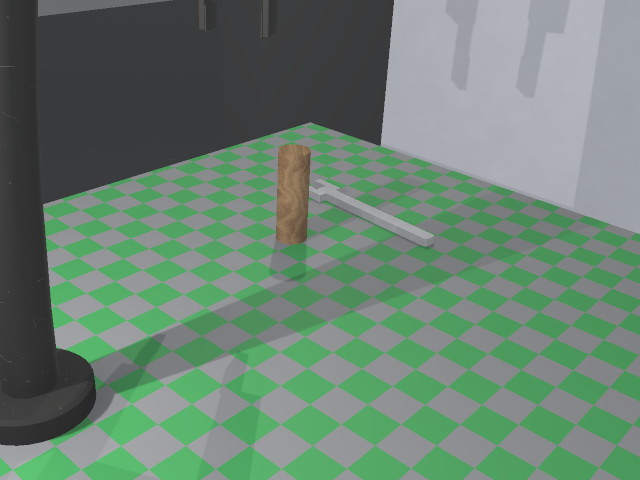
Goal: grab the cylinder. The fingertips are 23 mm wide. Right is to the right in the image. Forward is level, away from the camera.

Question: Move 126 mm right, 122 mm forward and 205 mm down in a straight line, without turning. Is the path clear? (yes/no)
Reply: yes
